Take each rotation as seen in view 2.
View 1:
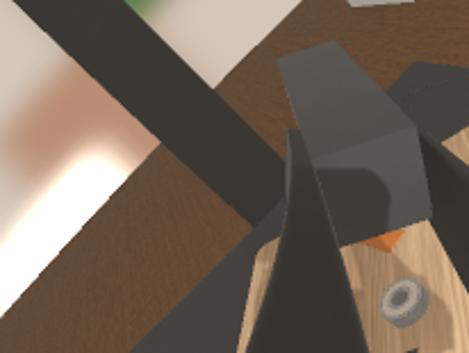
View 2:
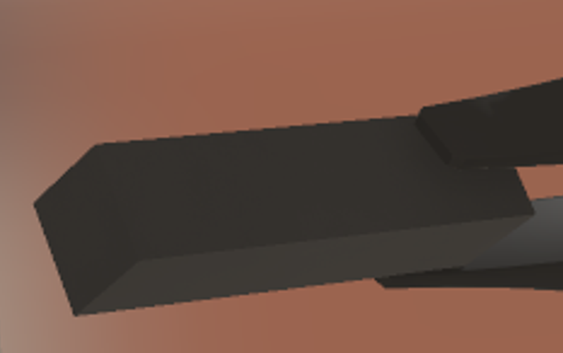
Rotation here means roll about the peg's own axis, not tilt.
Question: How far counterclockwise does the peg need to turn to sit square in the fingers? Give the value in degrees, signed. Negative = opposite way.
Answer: 19.1
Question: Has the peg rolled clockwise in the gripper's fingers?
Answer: yes
